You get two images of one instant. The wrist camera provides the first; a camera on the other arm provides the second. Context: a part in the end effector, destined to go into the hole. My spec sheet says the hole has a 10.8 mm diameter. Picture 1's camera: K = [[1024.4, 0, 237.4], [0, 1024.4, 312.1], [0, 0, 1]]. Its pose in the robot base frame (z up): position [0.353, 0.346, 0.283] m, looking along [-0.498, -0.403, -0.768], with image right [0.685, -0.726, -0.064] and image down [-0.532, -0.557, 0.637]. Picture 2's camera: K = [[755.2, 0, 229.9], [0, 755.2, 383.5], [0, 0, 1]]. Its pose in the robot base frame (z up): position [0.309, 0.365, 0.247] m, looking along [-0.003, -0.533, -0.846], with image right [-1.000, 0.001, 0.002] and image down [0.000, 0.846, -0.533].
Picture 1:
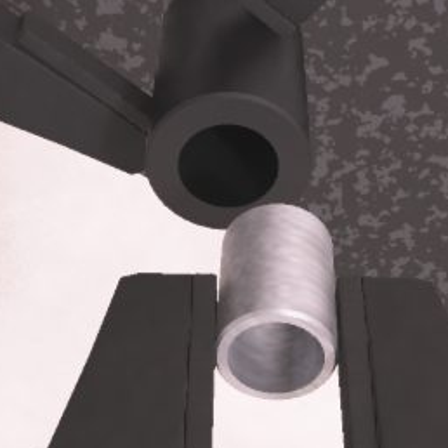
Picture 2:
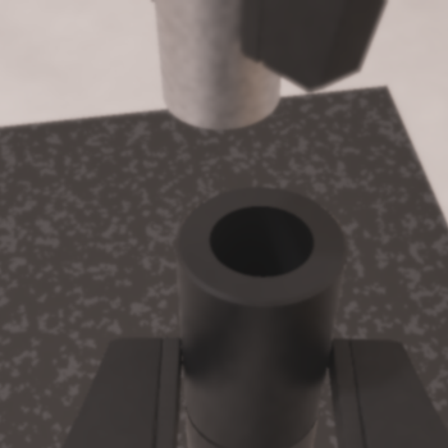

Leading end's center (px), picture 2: (221, 91)
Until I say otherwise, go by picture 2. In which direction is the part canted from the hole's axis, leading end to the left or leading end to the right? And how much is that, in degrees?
Right, 1°
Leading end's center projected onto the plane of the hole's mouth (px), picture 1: (274, 158)
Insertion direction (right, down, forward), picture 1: [0.01, -0.69, 0.73]
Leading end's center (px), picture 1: (277, 249)
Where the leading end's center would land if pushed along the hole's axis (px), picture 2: (221, 222)
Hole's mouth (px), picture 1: (228, 167)
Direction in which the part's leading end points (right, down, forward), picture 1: [0.04, -0.65, 0.76]
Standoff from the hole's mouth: 15.0 mm
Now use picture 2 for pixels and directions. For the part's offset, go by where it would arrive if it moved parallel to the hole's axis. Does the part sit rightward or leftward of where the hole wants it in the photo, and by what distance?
Leftward, 4.3 mm
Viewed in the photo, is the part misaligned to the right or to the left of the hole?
Left
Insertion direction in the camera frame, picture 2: [-0.01, 0.60, 0.80]
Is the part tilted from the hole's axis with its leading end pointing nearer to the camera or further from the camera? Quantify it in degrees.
Further, 3°
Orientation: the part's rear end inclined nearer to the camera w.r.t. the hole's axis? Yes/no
Yes
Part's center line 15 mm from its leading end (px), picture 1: (275, 357)
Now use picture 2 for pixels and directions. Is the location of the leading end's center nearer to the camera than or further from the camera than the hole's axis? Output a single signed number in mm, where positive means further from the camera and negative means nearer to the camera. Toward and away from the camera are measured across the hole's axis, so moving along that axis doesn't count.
2.6
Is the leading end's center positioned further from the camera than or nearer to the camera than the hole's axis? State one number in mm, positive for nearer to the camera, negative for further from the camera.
-2.6
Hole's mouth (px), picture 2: (261, 240)
